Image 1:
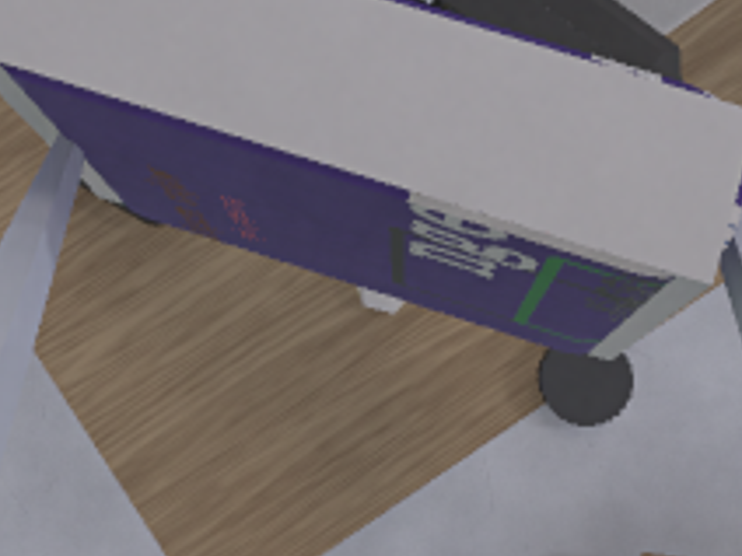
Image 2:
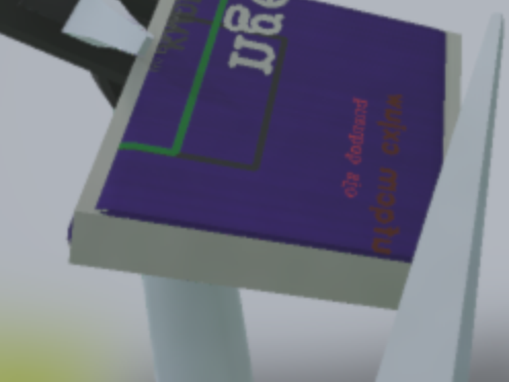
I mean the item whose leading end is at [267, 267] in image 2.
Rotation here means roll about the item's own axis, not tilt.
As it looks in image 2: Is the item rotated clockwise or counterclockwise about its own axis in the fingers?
Counterclockwise
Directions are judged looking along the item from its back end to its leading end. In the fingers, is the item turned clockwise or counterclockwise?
Clockwise
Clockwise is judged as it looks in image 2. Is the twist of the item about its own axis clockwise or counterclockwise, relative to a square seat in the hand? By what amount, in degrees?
19° counterclockwise
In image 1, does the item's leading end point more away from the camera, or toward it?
Away
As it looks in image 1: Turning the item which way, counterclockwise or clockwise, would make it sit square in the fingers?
Counterclockwise
